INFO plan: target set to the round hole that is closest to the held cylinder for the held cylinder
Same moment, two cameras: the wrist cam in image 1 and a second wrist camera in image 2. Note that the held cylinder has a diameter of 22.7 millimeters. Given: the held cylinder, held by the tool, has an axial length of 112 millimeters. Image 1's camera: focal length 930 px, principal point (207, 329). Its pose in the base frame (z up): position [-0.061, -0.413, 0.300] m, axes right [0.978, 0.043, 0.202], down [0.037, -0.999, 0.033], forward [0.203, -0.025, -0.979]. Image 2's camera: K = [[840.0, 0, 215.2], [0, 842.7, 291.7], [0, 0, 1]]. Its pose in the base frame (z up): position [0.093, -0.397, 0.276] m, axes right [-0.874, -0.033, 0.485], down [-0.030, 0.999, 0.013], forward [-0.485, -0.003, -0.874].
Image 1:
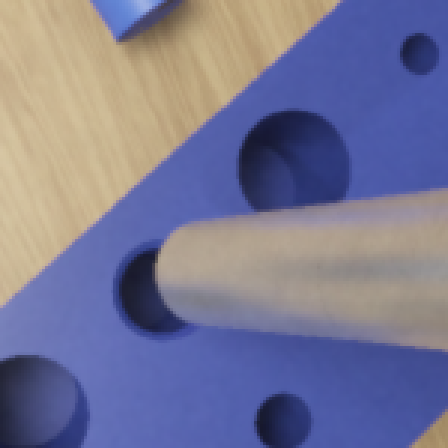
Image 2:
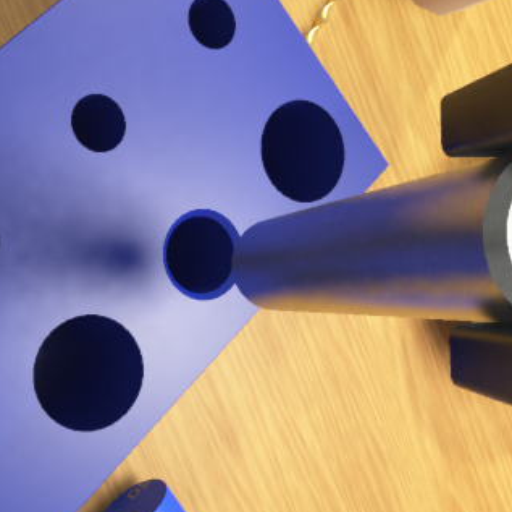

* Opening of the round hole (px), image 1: (163, 290)
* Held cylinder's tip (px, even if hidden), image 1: (200, 272)
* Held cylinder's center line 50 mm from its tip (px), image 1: (324, 271)
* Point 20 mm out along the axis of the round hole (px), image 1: (176, 289)
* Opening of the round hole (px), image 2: (204, 254)
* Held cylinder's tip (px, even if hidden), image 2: (272, 265)
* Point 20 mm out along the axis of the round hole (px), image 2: (239, 252)
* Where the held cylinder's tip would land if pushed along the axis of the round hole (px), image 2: (198, 267)
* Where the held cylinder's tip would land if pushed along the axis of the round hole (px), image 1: (171, 276)
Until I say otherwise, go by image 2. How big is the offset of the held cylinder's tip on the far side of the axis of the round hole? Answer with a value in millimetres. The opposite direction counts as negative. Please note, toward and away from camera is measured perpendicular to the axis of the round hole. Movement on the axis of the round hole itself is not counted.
-2.1
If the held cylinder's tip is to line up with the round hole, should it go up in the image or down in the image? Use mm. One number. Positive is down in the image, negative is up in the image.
-3.5
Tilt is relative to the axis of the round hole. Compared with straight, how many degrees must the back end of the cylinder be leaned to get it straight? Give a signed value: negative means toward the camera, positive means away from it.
+14°
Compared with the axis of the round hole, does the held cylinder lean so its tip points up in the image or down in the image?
Down
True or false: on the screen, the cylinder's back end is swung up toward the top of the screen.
True
